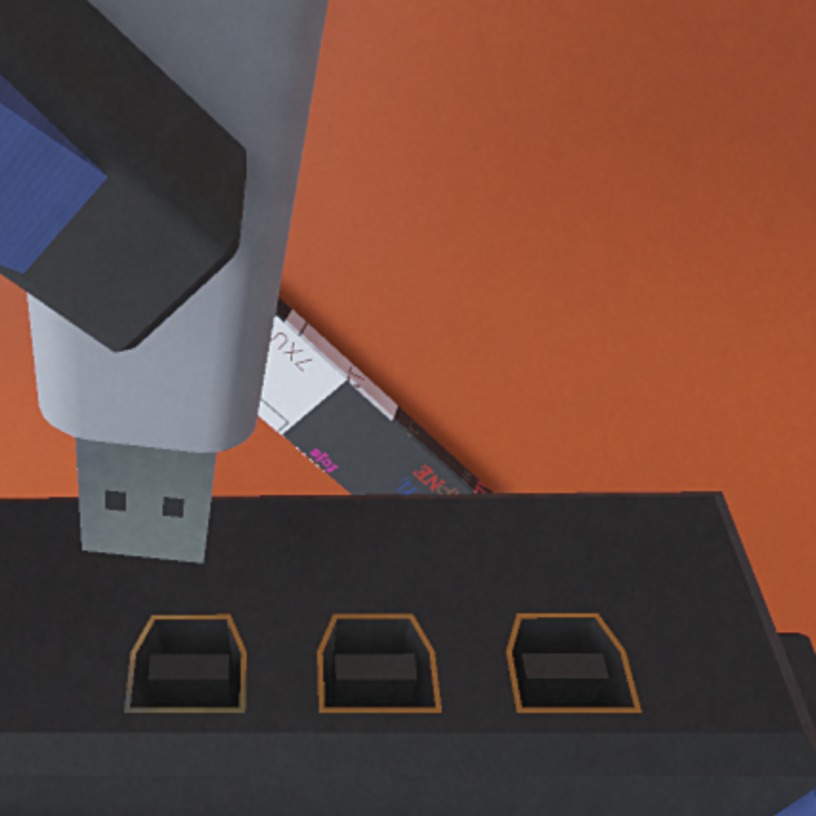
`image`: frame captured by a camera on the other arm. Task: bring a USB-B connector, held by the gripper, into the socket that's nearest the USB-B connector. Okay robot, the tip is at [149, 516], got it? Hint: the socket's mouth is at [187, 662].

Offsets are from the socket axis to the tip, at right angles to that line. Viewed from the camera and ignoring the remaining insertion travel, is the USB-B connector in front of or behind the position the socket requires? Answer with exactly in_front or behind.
behind
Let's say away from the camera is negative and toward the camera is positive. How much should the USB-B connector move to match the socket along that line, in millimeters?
+4.3 mm
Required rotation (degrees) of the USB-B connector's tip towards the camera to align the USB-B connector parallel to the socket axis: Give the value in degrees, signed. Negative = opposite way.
-1
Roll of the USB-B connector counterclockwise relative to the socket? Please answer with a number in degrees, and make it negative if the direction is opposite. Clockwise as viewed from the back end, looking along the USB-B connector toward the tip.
-2
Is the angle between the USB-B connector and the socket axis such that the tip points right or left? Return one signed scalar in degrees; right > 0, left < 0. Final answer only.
-9
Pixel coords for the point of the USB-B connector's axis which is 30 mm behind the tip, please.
[166, 64]
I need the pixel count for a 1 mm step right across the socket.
12.6
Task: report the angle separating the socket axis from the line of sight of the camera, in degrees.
27°
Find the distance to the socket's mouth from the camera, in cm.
6.9 cm
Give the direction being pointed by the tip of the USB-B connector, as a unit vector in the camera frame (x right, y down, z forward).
[-0.12, 0.62, 0.78]
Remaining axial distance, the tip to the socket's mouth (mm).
14.1 mm
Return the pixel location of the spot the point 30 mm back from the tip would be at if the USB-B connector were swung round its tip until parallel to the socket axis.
[48, 75]
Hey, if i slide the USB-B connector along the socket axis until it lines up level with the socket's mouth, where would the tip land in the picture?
[172, 617]
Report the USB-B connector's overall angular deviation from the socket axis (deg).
9°
